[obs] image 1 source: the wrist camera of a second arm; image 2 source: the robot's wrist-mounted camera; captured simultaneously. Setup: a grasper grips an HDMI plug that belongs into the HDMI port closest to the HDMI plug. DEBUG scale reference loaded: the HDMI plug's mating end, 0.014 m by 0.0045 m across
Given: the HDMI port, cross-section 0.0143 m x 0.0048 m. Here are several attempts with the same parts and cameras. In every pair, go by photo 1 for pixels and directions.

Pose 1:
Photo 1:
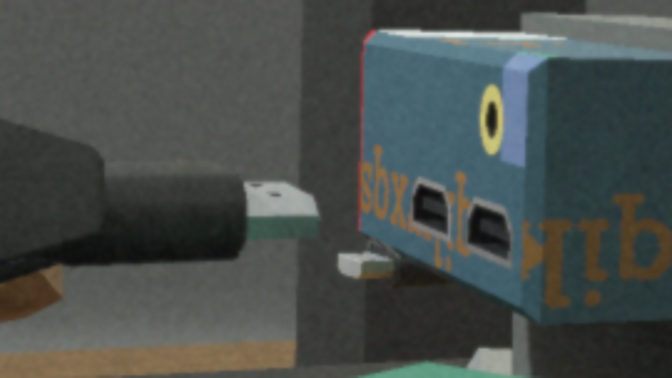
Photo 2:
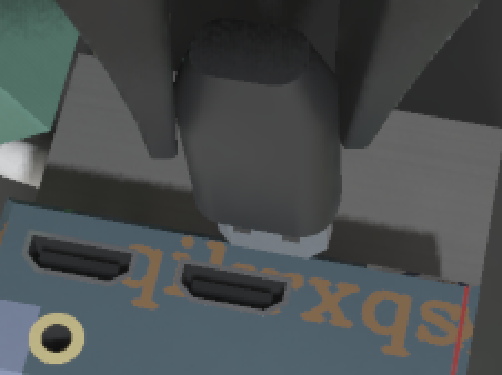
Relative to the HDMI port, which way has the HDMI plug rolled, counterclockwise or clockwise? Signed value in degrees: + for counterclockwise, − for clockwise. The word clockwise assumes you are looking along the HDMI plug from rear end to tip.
-4
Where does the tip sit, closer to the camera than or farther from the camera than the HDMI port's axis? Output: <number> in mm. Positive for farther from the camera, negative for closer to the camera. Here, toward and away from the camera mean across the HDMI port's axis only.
5
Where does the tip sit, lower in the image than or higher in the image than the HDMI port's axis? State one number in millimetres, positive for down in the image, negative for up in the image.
0
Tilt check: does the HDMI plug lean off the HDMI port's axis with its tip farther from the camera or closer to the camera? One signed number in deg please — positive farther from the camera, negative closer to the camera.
6
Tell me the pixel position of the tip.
(299, 207)

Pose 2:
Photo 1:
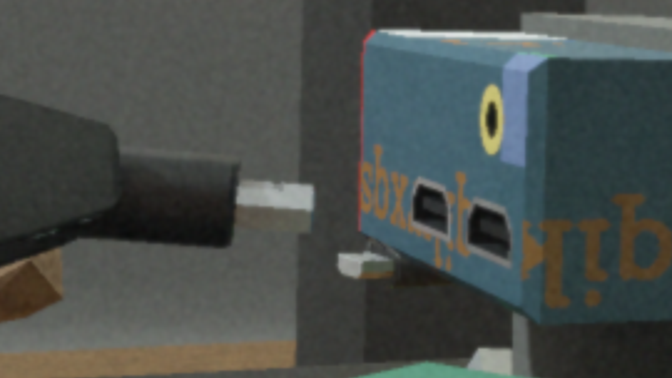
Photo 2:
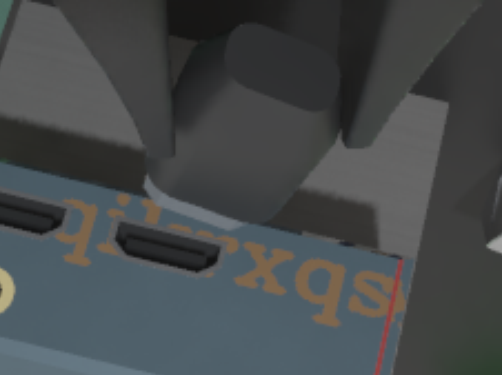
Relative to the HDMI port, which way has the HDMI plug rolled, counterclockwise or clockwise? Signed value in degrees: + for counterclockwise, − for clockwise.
1
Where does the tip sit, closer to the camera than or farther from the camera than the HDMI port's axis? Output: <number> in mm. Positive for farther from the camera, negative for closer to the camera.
4
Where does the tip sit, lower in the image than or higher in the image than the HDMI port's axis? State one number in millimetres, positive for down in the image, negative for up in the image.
0
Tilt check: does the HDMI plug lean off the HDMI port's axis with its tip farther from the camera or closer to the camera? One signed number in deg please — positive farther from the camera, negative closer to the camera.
-13
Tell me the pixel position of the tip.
(313, 208)

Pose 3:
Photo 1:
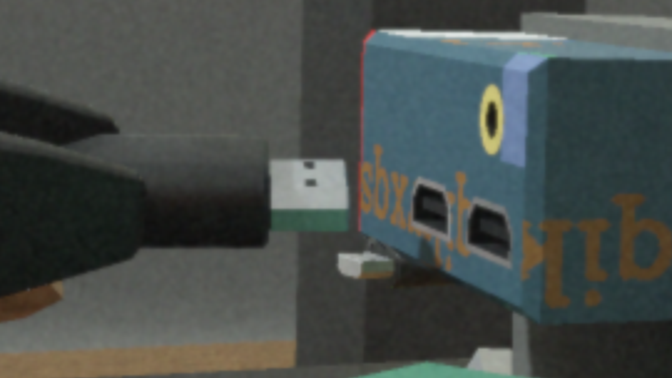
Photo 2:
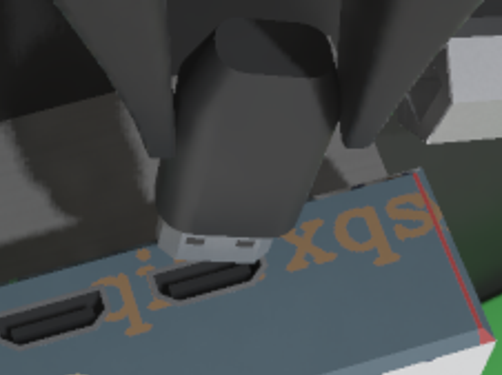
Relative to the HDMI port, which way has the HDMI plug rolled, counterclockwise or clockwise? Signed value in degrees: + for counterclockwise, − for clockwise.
-13
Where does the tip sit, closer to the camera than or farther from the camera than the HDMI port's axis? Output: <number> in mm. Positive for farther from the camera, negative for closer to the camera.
0
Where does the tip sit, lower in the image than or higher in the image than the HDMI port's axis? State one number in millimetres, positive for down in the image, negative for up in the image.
-2
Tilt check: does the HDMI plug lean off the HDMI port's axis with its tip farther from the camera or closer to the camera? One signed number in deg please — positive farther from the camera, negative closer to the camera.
-12
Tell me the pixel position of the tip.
(346, 192)

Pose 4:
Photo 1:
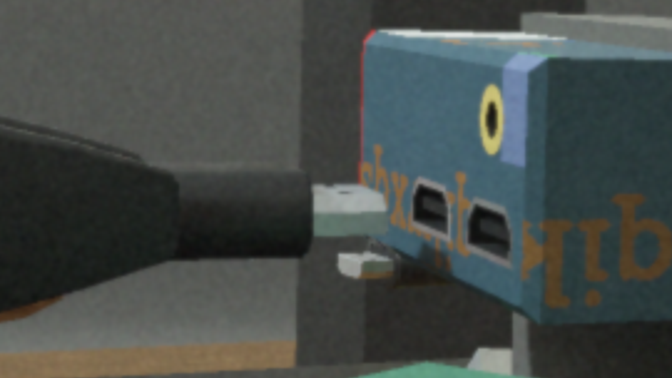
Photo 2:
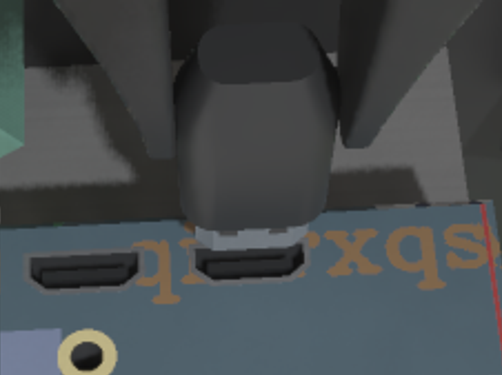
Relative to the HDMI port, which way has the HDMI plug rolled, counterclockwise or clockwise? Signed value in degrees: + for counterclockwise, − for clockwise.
0
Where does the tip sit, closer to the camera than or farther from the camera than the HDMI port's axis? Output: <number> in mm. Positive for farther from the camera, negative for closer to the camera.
0
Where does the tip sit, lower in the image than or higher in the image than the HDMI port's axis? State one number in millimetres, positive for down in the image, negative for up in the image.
0
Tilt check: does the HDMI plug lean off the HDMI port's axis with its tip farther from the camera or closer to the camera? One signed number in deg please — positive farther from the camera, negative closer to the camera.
0
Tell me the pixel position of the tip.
(372, 208)

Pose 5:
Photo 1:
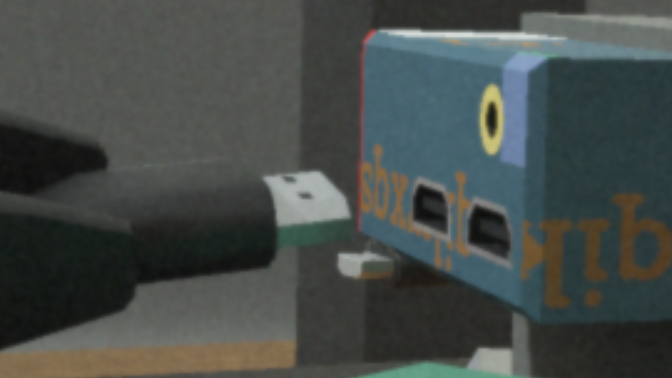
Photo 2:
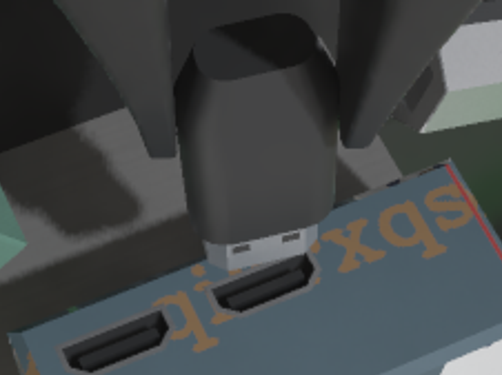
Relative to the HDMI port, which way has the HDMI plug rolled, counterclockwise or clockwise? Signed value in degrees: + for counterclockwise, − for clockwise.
-12
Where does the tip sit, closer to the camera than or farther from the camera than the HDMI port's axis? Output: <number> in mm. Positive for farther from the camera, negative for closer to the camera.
-2
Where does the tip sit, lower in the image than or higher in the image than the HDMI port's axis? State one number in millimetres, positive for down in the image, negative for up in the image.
-1
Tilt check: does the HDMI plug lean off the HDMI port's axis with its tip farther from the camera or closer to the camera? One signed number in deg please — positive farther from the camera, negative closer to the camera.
2
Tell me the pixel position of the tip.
(333, 201)
